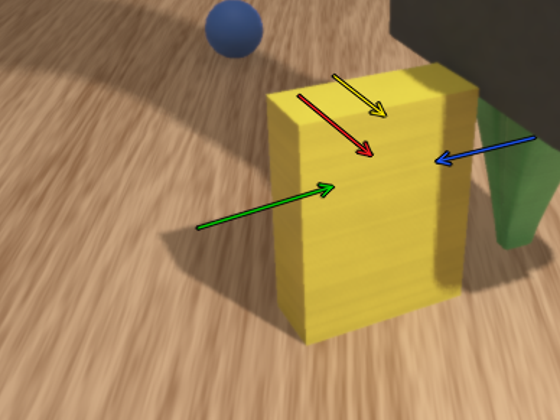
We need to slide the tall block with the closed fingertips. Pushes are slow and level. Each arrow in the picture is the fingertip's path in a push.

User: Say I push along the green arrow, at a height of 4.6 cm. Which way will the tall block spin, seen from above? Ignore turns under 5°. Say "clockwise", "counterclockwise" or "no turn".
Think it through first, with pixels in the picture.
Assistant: The push goes from [198, 228] to [332, 186].
In the picture, it goes mostly right.
The center of mass is at [371, 203]. Projected to the push's height, it's at [372, 174].
The push's line passes through the center of mass.
Pushing right, through the center of mass, slides it with almost no turn.
Answer: no turn
